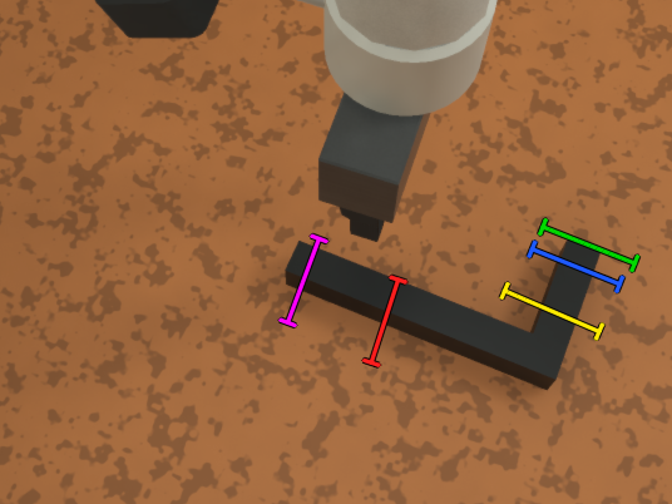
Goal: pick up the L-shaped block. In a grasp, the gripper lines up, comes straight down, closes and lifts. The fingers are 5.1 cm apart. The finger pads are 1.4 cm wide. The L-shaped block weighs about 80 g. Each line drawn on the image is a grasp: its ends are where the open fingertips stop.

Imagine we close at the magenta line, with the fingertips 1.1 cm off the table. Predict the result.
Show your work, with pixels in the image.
Open fingertips: (287, 322) and (319, 238)
Way in: clear.
The fingers overlap it by 1.1 cm from their tips.
Width at the pads: 1.8 cm
Once gripped, the pads press on it head-on.
Weight: about 80 g
Center of mass: (462, 310), 8.6 cm horizontally from the middle of where it's gripped
The pads can hold that.
Answer: It's held firmly, and lifts cleanly.
